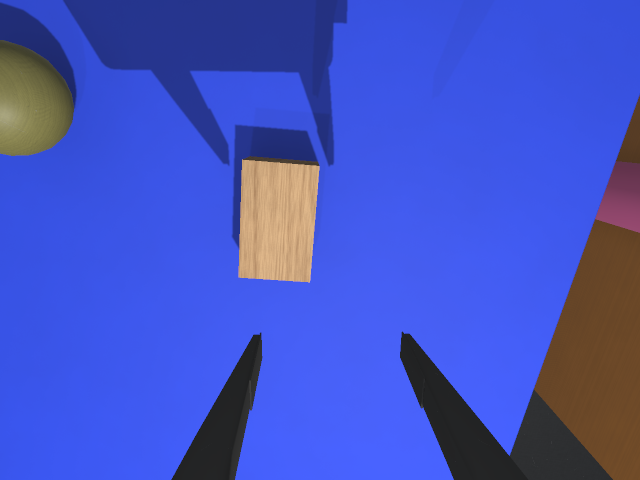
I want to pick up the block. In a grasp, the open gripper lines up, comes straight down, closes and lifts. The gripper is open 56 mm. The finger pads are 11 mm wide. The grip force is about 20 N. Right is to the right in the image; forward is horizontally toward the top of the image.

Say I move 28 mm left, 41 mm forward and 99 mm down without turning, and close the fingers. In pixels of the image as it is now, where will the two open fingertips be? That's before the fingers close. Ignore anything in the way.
(230, 201) and (322, 201)

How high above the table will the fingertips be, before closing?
16 mm

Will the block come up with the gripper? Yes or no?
Yes

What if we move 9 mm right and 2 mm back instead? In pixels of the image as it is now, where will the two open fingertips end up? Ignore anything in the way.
(285, 348) and (422, 347)

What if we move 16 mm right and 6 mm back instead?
(303, 357) and (439, 356)
